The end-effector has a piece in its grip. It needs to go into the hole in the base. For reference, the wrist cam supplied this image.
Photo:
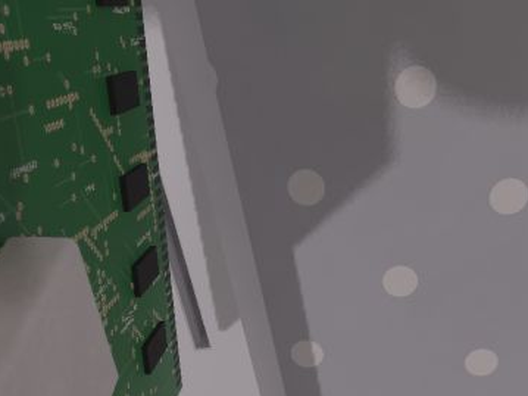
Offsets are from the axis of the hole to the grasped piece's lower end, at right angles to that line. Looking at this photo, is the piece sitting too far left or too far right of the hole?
It's sitting too far right.

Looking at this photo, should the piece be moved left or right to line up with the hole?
It should be moved left.

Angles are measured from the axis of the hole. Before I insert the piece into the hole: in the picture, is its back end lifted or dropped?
Lifted

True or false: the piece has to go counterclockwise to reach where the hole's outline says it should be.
True.

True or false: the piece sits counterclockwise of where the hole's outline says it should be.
False.
